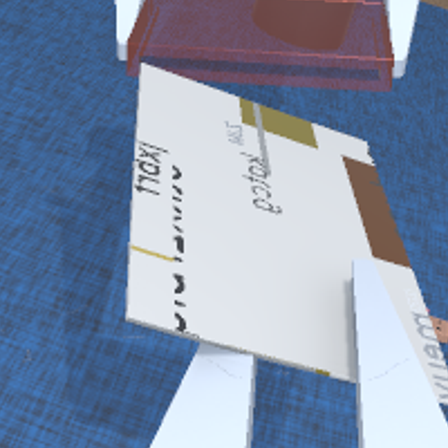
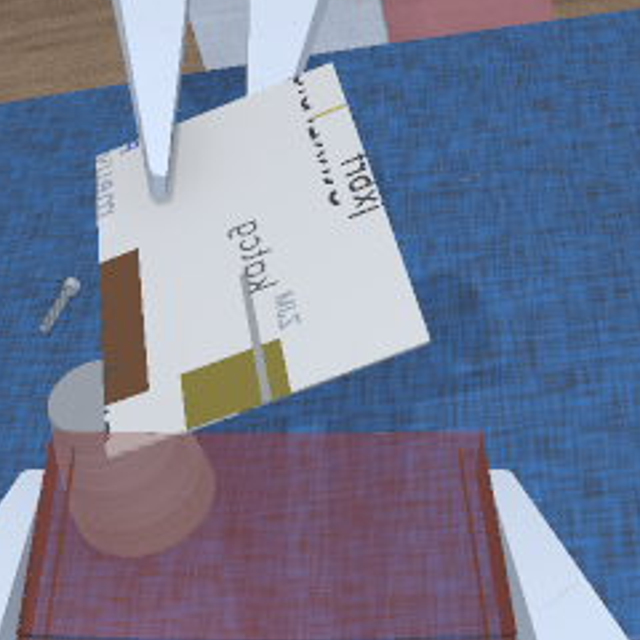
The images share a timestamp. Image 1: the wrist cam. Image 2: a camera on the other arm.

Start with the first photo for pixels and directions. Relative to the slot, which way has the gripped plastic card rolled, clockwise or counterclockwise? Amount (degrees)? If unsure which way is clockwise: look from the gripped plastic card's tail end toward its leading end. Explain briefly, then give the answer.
Across its leading end, its midline runs from (146, 65) to (359, 140)
Matched to the slot, that would run from (139, 104) to (370, 104)
So it's rolled about 21° clockwise
Answer: clockwise, 21 degrees
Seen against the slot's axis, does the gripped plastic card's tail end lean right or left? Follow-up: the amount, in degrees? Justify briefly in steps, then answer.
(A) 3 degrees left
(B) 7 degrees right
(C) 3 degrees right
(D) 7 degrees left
Leading end at (256, 104)
50 mm back along its center line: (278, 232)
If it were straight, that would be at (241, 231)
The difference has a component of 36.9 px right
At about 5.7 px/mm, that's 36.9 / 5.7 = 6.5 mm
Its tail end leans asin(6.5 / 50) = 7° that way, so its leading end points left
Answer: B
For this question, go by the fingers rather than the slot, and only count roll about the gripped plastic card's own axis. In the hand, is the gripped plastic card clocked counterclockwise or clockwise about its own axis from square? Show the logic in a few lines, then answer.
Across its leading end, its midline runs from (146, 65) to (359, 140)
Square in the fingers, that would run from (139, 110) to (371, 98)
So it's rolled about 24° clockwise
Answer: clockwise
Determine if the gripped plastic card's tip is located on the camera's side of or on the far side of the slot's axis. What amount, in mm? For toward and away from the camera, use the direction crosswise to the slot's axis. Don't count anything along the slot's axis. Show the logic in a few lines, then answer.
The first photo: leading end at (256, 104), slot at (259, 68)
The second photo: leading end at (265, 403), slot at (266, 451)
Let g be the gap along the axis, d the offset away from the first photo's camera, and s the offset to the right in the first photo
s ≈ 0.3 mm
In the first photo it looks 8.0 mm out along the axis: 0.42 g + 0.91 d = 8.0
In the second photo it looks 7.5 mm out along the axis: 0.74 g - 0.67 d - 0.04 s = 7.5
Solving: g = 12.8 mm, d = 2.9 mm
Answer: far side, 2.9 mm
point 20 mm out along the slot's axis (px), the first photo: (254, 107)
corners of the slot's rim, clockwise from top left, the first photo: (138, 55), (381, 70), (379, 81), (138, 66)
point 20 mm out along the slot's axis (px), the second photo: (266, 357)
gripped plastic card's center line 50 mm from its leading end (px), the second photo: (231, 211)
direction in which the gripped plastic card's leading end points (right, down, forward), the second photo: [0.13, 0.55, -0.82]
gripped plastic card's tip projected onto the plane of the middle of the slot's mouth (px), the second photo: (265, 464)
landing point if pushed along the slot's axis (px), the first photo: (259, 80)
